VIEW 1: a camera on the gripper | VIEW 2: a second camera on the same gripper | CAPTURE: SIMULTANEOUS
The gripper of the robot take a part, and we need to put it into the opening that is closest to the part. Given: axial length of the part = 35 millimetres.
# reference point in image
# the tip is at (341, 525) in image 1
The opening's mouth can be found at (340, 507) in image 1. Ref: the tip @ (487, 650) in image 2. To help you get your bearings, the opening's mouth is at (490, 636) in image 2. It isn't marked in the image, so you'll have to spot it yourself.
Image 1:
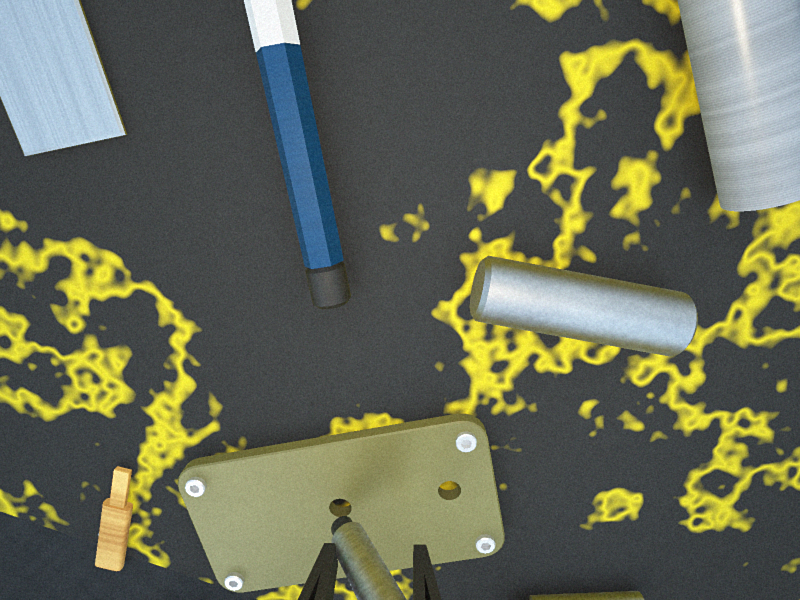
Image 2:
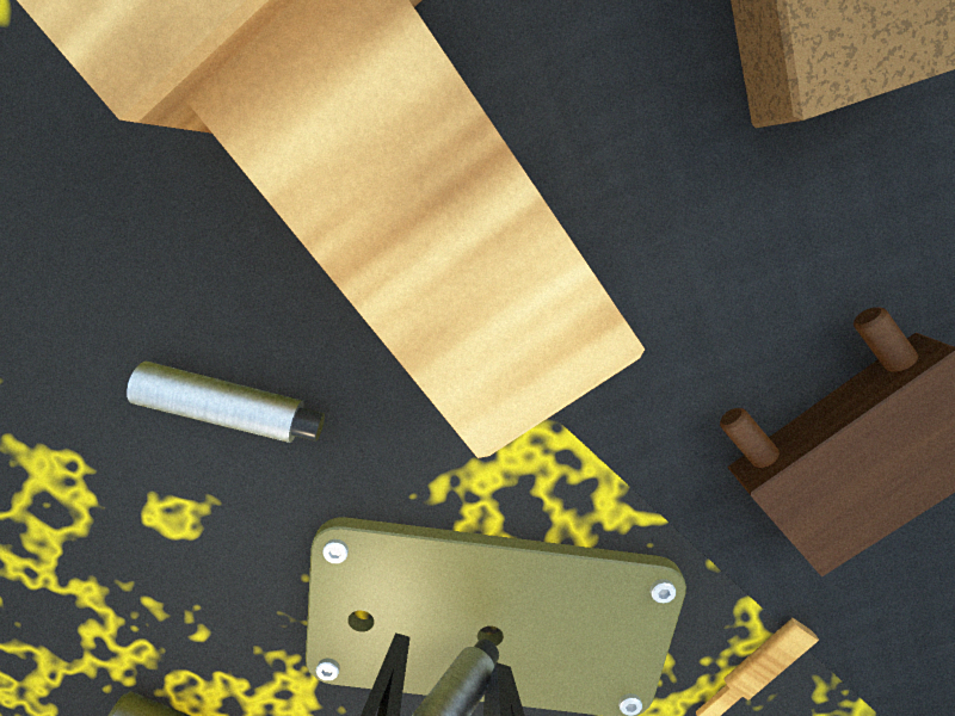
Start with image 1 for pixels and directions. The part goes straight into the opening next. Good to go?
Not yet. Tilt the part's back end 26° left and 10° to the far side, pivoting on its tip. Move the part 1.1 mm left and 0.8 mm to the near side. Then guide it straight in.
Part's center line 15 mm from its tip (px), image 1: (363, 566)
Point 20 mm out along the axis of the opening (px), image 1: (328, 573)
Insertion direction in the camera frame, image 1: [0.02, -0.31, 0.95]
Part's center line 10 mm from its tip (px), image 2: (465, 682)
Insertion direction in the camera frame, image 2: [0.02, -0.31, 0.95]
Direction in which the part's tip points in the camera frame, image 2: [0.47, -0.20, 0.86]
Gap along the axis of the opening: 5.1 mm
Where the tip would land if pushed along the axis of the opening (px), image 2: (487, 632)
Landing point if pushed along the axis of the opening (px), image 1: (343, 510)
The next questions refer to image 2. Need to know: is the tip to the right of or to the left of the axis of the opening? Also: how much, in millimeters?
Left, 0.5 mm
